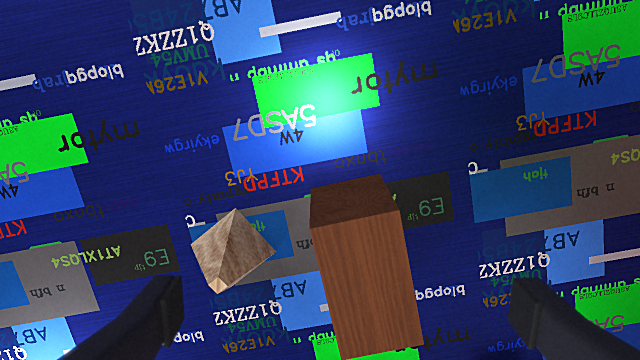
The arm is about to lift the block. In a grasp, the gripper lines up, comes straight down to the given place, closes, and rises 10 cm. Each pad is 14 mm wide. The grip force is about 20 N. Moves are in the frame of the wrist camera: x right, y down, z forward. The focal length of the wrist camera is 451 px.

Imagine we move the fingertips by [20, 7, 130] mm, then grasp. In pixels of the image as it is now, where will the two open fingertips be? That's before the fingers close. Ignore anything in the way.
[286, 251] and [449, 252]

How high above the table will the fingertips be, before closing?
53 mm

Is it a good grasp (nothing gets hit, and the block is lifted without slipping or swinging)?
Yes

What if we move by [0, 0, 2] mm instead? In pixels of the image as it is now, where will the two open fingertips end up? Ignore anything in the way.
[185, 294] and [506, 296]

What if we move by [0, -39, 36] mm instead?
[213, 165] and [468, 168]

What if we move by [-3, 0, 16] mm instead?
[188, 283] and [479, 285]

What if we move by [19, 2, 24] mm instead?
[261, 285] and [536, 287]
